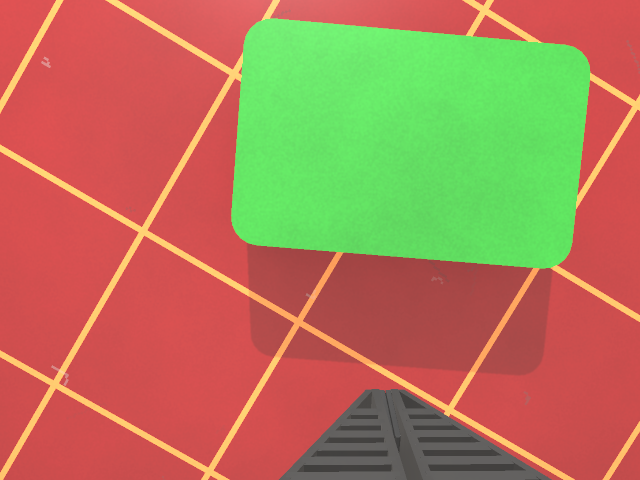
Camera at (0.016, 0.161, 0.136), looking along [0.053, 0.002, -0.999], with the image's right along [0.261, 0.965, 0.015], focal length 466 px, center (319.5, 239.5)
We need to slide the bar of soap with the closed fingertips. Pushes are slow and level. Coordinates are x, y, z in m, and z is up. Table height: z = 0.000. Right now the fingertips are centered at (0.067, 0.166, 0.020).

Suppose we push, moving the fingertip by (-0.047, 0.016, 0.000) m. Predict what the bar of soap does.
It slides along with almost no turn.

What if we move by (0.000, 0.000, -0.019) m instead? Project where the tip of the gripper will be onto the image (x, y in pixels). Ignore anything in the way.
(373, 379)

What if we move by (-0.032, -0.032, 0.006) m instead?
(225, 325)
